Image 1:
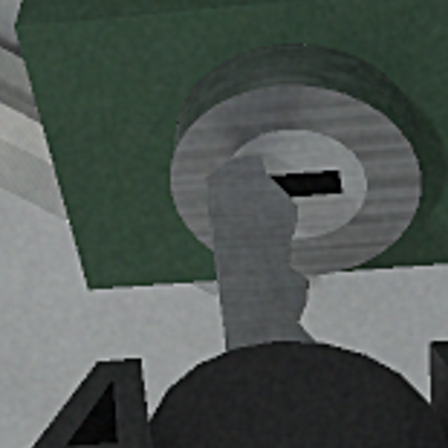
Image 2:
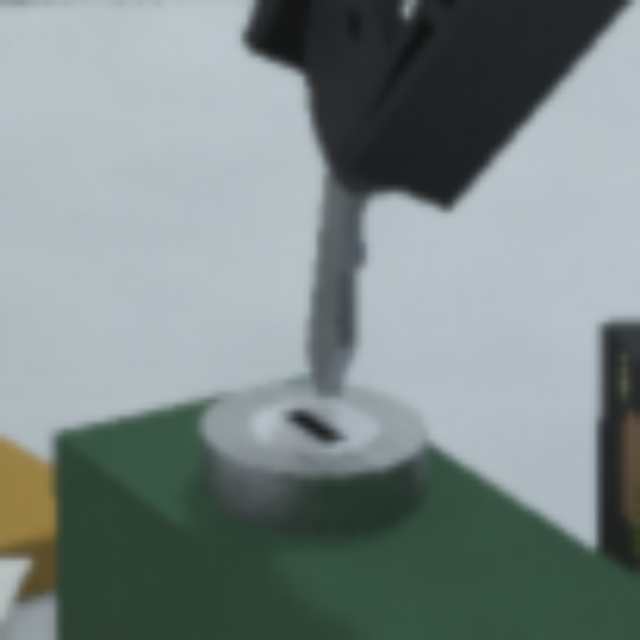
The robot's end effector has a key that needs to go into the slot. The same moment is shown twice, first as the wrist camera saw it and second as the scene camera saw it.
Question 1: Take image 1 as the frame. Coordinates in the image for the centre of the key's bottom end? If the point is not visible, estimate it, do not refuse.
(247, 166)
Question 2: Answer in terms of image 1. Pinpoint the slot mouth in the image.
(295, 185)
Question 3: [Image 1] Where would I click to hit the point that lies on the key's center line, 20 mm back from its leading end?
(269, 300)
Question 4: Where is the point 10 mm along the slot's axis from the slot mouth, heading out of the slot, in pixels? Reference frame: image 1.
(291, 251)
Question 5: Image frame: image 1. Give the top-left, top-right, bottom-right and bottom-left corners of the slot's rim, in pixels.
(247, 176), (339, 169), (342, 193), (252, 200)
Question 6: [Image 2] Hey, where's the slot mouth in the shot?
(314, 427)
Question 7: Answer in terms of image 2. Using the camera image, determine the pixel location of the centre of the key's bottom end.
(327, 391)
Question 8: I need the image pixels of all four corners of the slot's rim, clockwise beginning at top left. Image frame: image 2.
(280, 414), (304, 409), (349, 439), (325, 445)
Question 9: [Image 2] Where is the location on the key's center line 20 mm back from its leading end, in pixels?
(344, 237)
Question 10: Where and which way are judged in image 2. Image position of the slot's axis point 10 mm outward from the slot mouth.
(314, 344)
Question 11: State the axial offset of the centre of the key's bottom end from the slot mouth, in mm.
1.8 mm
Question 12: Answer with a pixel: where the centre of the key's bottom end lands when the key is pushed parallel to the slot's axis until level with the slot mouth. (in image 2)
(327, 406)
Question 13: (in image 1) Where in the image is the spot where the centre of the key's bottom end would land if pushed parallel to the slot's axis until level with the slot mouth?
(248, 155)
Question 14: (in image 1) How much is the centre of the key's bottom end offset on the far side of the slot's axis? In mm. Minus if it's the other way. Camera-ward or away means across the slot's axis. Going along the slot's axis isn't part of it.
-3.6
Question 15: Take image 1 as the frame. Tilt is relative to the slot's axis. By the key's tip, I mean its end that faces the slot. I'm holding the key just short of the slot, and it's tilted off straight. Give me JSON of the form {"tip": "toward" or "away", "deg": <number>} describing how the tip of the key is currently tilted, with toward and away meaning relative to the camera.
{"tip": "away", "deg": 3}
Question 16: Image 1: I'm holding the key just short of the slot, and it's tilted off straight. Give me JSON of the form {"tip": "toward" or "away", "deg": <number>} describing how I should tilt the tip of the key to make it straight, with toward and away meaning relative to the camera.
{"tip": "toward", "deg": 3}
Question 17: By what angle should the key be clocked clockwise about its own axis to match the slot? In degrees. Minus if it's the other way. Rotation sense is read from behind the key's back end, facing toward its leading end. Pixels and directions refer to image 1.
-10
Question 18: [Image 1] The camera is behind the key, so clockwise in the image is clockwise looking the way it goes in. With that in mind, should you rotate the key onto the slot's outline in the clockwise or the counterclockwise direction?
Rotate it in the counterclockwise direction.
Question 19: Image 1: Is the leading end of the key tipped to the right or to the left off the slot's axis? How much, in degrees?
Left, 9°
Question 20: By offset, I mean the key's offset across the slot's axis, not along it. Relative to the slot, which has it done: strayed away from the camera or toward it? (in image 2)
away
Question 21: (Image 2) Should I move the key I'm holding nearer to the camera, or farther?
I should move it nearer.
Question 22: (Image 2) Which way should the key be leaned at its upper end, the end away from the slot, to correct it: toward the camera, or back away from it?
Back away from it
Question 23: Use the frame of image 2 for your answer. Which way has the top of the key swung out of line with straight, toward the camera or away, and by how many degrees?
Toward the camera, 7°
